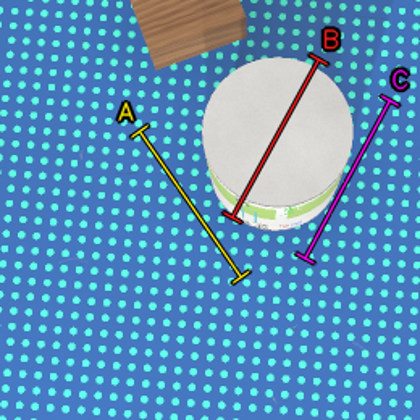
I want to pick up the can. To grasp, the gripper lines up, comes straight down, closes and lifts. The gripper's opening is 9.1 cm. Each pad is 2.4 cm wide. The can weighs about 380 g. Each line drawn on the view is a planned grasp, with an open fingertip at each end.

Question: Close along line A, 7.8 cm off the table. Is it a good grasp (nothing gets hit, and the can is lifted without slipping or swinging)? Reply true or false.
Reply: false
